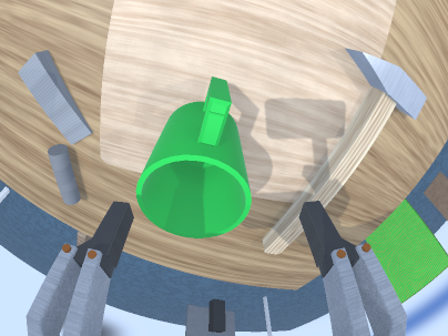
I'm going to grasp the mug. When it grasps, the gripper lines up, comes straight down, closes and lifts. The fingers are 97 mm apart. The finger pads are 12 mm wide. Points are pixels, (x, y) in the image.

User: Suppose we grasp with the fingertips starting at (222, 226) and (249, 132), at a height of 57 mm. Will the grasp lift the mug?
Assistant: No
